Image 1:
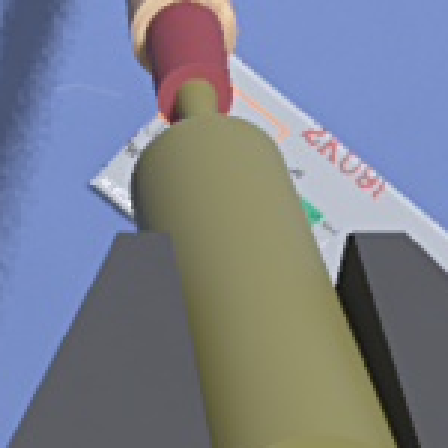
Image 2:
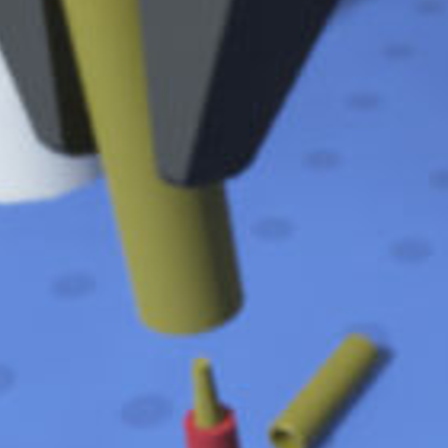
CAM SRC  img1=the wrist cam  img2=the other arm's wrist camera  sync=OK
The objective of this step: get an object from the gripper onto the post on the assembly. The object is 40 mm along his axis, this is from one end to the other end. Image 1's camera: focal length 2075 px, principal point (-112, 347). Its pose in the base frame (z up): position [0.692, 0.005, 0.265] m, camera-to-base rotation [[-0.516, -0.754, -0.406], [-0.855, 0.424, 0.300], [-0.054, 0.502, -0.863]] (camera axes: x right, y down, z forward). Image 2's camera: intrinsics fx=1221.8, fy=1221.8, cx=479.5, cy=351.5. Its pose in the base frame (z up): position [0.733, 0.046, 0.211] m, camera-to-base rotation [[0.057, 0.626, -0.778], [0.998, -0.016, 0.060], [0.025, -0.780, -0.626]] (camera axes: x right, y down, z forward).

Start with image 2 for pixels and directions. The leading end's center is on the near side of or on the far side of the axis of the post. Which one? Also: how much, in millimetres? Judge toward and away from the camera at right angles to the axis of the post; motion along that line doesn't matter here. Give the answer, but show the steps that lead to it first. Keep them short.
Image 2: leading end at (192, 306), post at (200, 362)
Image 1: leading end at (207, 184), post at (203, 142)
Let g be the gap along the axis, d the offset away from image 2's camera, and s the offset to the right in image 2
s ≈ 0.0 mm
In image 2 it looks 5.7 mm out along the axis: 0.78 g + 0.62 d = 5.7
In image 1 it looks -0.2 mm across the axis (right is positive): 0.49 d - 0.87 s = -0.2
Solving: g = 7.6 mm, d = -0.4 mm
So: Near side, 0.4 mm
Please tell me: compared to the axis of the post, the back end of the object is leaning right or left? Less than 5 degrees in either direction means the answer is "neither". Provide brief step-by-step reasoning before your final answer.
Leading end at (192, 306)
30 mm back along its center line: (134, 21)
If it were straight, that would be at (149, 25)
The difference has a component of 14.4 px left
At about 11.99 px/mm, that's 14.4 / 11.99 = 1.2 mm
Its back end leans asin(1.2 / 30) = 2° that way, so its leading end points right
So: neither
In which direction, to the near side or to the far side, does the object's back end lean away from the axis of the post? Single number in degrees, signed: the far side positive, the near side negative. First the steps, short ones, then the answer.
Leading end at (192, 306)
30 mm back along its center line: (134, 21)
If it were straight, that would be at (149, 25)
The difference has a component of 5.2 px to the far side
At about 4.8 px/mm, that's 5.2 / 4.8 = 1.1 mm
Its back end leans asin(1.1 / 30) = 2° that way, so its leading end points to the near side
So: +2
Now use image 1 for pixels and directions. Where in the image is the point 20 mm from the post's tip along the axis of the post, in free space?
(228, 275)
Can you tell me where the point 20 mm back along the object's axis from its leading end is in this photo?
(252, 330)
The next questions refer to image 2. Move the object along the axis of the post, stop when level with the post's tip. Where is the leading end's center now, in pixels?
(201, 365)
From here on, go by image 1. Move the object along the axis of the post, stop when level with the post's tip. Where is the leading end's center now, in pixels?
(199, 137)
